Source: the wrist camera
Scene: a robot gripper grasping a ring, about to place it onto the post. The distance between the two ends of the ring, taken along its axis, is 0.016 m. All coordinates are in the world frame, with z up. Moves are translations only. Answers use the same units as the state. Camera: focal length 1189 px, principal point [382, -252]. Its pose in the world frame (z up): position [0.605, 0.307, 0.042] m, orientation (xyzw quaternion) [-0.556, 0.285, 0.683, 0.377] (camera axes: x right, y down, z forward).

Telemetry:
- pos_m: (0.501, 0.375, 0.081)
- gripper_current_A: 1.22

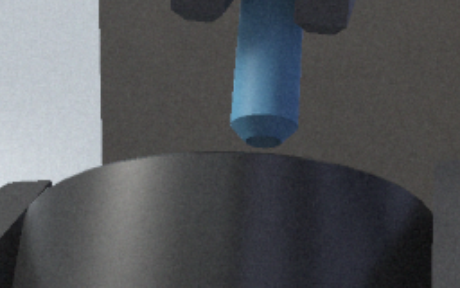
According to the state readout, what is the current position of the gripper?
(0.501, 0.375, 0.081)

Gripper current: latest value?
1.22 A

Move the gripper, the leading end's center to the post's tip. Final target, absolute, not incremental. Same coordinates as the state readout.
(0.505, 0.382, 0.080)
